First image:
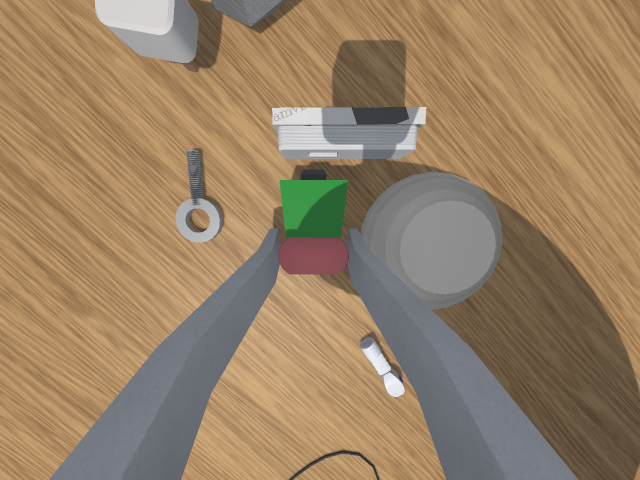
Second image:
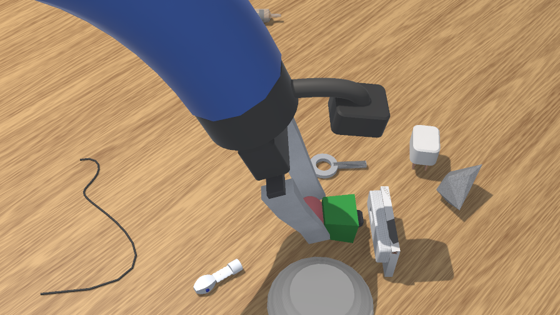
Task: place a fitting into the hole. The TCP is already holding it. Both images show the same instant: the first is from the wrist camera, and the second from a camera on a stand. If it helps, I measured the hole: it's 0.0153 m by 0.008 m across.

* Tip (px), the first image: x=313, y=170
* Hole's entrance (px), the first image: x=323, y=154
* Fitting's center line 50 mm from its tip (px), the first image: x=313, y=256
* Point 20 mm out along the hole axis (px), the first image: x=322, y=193
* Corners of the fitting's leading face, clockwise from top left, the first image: x=303, y=169, x=324, y=169, x=323, y=172, x=303, y=172
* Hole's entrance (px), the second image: x=371, y=215
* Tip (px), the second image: x=362, y=218
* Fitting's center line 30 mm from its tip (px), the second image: x=330, y=217
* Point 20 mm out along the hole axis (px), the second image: x=349, y=215
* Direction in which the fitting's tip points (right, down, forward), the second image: [0.99, 0.03, 0.10]
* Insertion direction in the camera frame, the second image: [1.00, -0.02, 0.04]
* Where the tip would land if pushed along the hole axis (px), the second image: x=368, y=218
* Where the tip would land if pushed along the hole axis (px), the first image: x=313, y=160
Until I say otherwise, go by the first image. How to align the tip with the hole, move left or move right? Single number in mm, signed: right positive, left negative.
5.1
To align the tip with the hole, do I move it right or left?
Right
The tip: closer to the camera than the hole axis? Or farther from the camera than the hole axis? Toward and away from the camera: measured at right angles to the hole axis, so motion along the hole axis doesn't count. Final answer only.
Farther
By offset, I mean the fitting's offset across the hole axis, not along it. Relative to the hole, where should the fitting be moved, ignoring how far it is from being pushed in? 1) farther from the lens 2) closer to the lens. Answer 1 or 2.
2
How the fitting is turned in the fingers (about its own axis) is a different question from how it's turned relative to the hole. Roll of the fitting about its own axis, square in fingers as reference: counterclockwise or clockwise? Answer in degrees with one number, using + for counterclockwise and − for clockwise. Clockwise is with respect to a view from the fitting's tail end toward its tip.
0
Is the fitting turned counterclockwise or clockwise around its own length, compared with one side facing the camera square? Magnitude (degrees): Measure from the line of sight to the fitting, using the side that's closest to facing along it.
0°
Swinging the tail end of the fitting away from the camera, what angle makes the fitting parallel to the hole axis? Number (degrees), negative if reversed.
5
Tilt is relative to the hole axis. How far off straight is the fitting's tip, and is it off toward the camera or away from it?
5°, away from the camera
